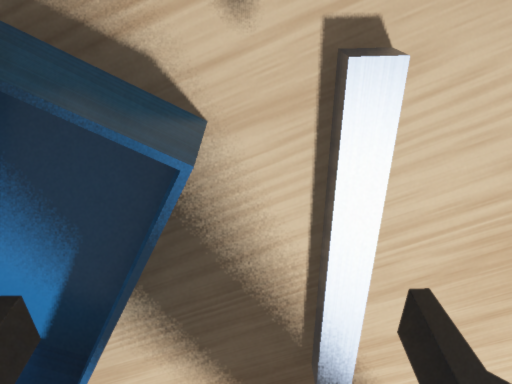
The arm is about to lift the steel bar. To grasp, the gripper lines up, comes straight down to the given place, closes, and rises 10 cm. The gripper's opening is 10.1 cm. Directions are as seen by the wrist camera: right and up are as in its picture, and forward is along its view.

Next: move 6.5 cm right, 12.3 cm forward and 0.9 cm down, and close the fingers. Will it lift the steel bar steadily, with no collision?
Yes.
